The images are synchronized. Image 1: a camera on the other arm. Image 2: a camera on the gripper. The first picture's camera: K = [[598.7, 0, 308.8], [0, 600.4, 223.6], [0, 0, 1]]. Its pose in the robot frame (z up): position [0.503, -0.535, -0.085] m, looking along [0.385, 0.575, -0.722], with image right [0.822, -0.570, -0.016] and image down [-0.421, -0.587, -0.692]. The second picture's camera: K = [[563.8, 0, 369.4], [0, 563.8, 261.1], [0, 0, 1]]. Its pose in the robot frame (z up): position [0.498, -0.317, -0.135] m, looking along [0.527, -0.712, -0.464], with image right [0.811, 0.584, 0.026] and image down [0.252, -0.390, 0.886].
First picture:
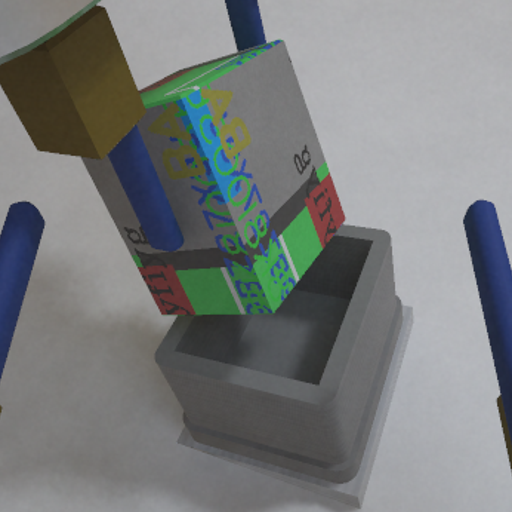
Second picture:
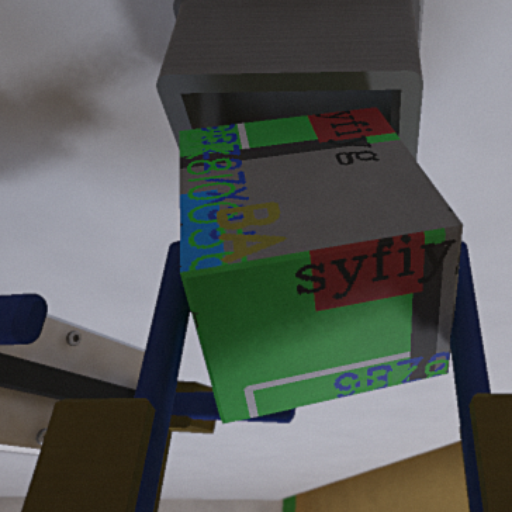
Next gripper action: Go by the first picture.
Tilt the held block's back end 6° right and 21° toward the camera, pivoting on its leading end. Shift the held block 0.0036 m right. Then slide it straight in.
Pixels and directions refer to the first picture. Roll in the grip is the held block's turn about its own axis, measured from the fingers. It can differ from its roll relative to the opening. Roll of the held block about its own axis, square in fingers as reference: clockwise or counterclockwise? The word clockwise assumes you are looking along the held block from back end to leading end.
counterclockwise
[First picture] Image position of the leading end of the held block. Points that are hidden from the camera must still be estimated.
[259, 266]
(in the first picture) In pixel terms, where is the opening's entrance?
[279, 292]
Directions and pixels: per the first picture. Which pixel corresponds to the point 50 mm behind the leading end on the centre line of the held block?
[192, 110]
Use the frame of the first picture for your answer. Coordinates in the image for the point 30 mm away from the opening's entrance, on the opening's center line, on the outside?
[259, 224]
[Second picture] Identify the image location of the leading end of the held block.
[289, 186]
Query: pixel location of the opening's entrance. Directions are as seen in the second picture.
[300, 158]
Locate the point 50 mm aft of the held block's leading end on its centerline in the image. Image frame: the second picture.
[326, 304]
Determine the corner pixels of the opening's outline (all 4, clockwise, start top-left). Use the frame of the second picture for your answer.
[180, 93], [401, 89], [395, 209], [219, 213]
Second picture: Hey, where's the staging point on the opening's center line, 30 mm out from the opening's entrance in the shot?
[295, 240]
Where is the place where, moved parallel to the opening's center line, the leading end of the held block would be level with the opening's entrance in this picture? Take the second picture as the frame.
[291, 150]
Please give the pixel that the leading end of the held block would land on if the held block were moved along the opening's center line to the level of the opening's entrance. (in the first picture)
[268, 296]
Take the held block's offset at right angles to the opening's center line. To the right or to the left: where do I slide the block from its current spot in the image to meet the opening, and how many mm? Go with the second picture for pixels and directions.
To the right, 2.5 mm
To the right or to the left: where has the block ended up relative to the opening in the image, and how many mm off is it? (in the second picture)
To the left, 2.5 mm
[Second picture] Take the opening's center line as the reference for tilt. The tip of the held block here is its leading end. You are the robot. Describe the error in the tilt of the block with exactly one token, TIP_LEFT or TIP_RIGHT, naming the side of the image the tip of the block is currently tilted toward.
TIP_LEFT
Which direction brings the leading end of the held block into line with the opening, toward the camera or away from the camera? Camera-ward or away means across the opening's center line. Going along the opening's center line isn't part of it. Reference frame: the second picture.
away
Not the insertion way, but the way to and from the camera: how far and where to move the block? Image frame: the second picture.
2.6 mm farther from the camera
